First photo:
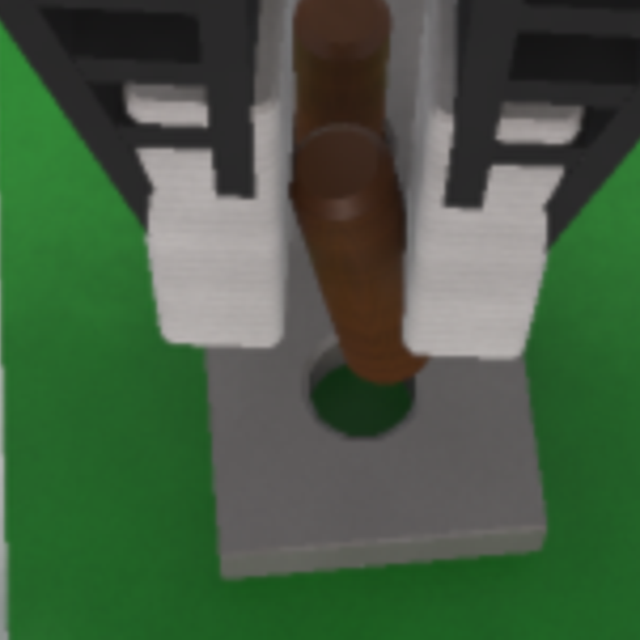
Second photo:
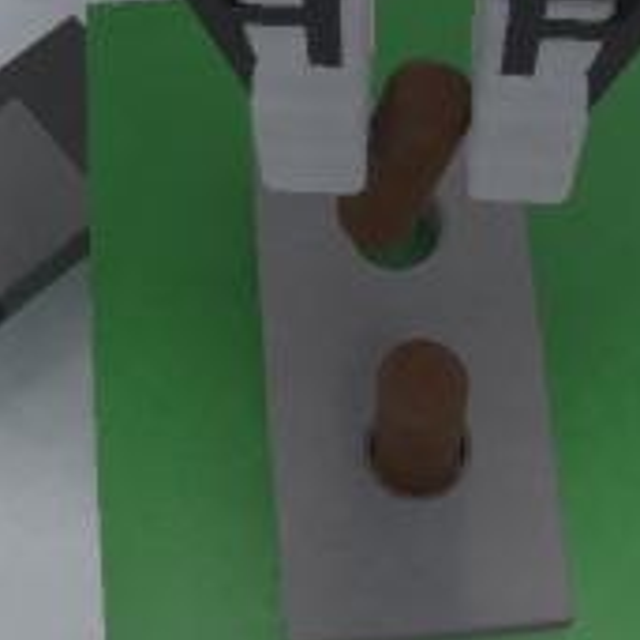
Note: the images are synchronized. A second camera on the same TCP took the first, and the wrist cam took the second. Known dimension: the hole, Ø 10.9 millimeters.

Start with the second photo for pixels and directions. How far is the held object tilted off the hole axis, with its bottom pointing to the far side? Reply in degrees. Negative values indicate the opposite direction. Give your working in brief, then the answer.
Bottom at (374, 213)
30 mm back along its center line: (423, 114)
If it were straight, that would be at (373, 97)
The difference has a component of 14.5 px to the near side
At about 9.08 px/mm, that's 14.5 / 9.08 = 1.6 mm
Its upper end leans asin(1.6 / 30) = 3° that way, so its bottom points to the far side
Answer: 3
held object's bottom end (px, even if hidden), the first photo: (390, 345)
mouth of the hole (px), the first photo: (362, 383)
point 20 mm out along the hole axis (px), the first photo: (368, 301)
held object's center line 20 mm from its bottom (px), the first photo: (361, 247)
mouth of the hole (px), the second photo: (396, 225)
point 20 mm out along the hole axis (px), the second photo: (397, 155)
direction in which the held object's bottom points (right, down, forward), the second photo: [-0.23, 0.37, 0.90]
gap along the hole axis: 6.9 mm
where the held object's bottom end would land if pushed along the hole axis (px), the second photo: (374, 235)
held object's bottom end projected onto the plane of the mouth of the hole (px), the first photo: (387, 372)
